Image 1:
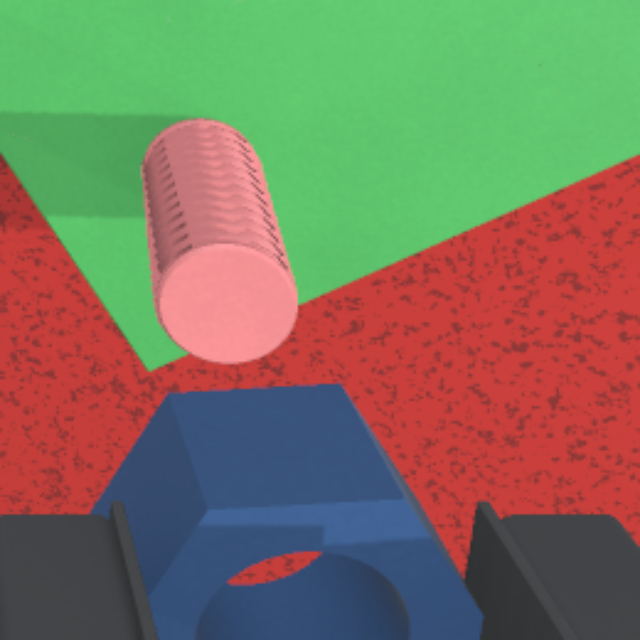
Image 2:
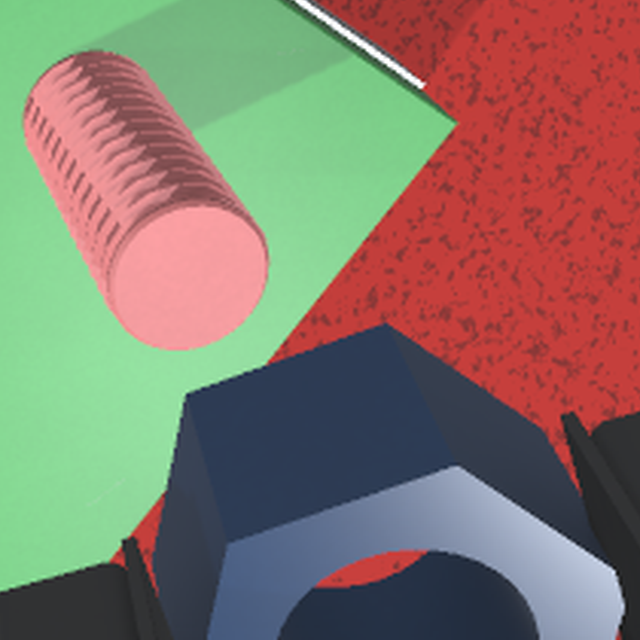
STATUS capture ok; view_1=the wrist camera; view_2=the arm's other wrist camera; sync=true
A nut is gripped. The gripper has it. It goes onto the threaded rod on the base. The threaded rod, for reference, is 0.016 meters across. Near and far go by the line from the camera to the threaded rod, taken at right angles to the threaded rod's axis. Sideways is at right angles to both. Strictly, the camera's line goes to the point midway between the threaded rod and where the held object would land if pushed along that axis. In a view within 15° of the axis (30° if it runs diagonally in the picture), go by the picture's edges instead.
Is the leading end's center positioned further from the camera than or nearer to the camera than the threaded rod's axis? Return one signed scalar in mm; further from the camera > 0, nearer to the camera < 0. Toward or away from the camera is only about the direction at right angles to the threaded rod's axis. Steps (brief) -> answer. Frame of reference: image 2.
Image 2: leading end at [342, 493], threaded rod at [190, 278]
Image 1: leading end at [250, 508], threaded rod at [226, 306]
Let g be the gap along the axis, d the offset away from image 2's camera, and s the offset to the right in image 2
s ≈ 1.2 mm
In image 2 it looks 17.5 mm out along the axis: 0.62 g + 0.78 d - 0.01 s = 17.5
In image 1 it looks 17.0 mm out along the axis: 0.56 g - 0.83 d - 0.04 s = 17.0
Solving: g = 29.3 mm, d = -0.8 mm
Final answer: -0.8

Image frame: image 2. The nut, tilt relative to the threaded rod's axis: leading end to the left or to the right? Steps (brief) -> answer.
Leading end at [342, 493]
10 mm back along its center line: [387, 609]
If it were straight, that would be at [410, 601]
The difference has a component of 24.0 px to the left
At about 15.21 px/mm, that's 24.0 / 15.21 = 1.6 mm
Its tail end leans asin(1.6 / 10) = 9° that way, so its leading end points to the right
Final answer: Right
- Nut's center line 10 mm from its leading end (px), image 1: [287, 601]
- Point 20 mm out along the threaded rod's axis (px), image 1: [249, 429]
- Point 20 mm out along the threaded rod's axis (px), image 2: [280, 425]
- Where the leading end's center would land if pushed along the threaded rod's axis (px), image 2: [197, 264]
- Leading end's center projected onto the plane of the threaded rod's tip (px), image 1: [216, 314]

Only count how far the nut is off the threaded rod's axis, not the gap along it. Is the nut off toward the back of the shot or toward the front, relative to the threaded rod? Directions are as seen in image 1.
Toward the back
